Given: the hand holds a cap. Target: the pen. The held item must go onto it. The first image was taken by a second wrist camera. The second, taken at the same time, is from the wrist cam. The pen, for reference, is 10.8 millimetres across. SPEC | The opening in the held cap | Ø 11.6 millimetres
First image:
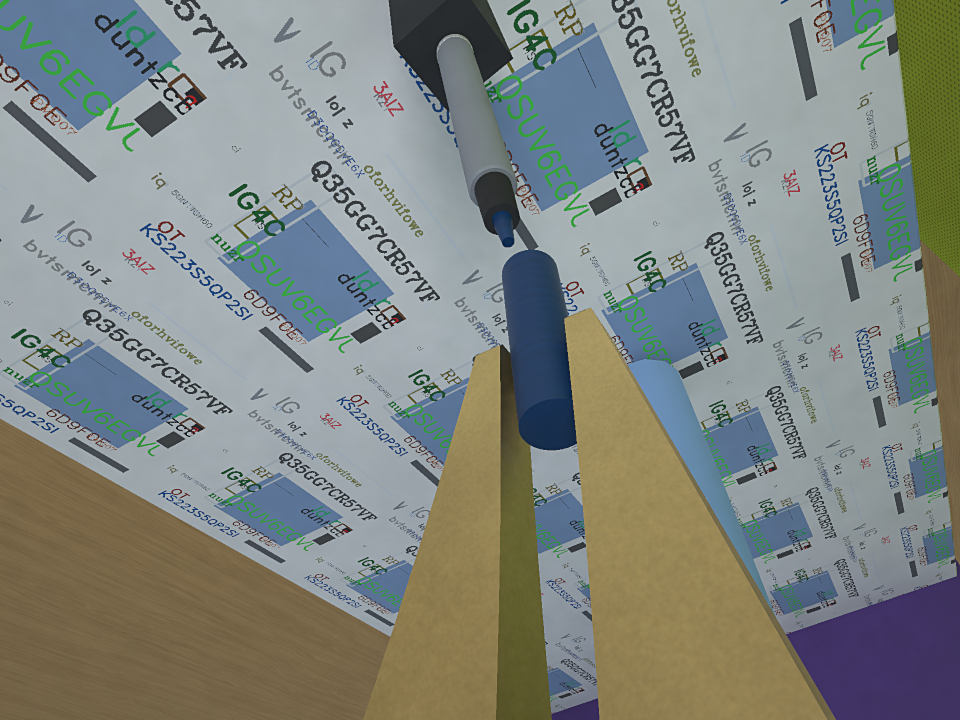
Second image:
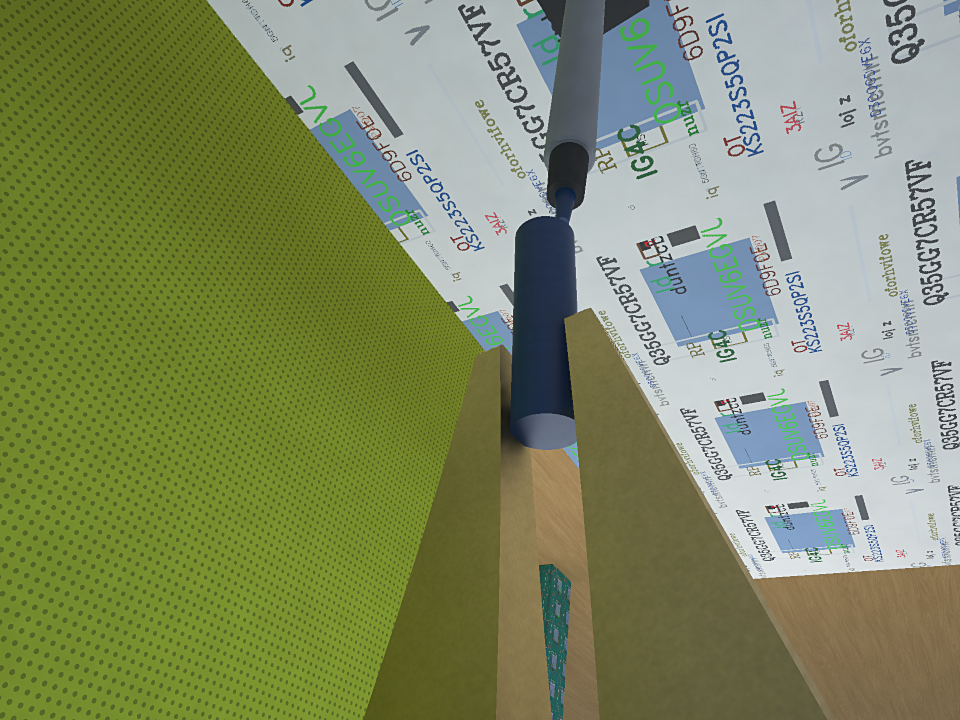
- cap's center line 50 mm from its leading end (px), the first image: (553, 416)
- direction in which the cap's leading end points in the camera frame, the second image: [0.05, -0.81, 0.58]
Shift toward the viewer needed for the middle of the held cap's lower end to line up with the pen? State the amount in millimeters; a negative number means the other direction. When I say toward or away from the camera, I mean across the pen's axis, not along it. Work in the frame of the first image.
3.9
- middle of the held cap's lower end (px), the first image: (529, 273)
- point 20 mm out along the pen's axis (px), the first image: (522, 290)
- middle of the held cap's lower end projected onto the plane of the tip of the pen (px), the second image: (547, 211)
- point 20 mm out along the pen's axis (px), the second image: (556, 278)
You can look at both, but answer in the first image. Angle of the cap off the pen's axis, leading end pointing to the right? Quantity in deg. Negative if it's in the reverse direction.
4
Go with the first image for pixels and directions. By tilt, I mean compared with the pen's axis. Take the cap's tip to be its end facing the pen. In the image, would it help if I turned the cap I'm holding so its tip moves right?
No
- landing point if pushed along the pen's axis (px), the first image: (522, 251)
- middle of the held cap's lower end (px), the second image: (544, 237)
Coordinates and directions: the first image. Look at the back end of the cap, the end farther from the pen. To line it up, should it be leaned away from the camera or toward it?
Away
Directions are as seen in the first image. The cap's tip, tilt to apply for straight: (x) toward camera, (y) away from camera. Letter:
x
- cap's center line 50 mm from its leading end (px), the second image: (546, 421)
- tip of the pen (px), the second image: (562, 222)
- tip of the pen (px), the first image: (508, 242)
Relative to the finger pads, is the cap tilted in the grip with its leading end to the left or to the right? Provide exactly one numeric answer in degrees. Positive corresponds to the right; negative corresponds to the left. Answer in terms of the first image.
-6
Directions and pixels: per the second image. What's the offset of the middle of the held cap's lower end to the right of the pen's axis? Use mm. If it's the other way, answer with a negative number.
-3.9
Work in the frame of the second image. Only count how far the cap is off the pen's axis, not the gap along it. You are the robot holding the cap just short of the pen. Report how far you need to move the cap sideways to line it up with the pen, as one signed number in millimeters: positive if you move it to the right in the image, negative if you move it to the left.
+3.9 mm
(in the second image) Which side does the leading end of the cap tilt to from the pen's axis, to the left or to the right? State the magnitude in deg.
left, 5 deg
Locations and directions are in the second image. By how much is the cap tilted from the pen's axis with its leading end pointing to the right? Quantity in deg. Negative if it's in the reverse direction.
-5
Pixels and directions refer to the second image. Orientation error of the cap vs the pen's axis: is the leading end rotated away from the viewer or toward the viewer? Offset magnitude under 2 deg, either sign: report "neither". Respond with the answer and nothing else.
toward
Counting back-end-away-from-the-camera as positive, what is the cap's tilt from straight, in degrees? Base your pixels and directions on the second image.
4 degrees
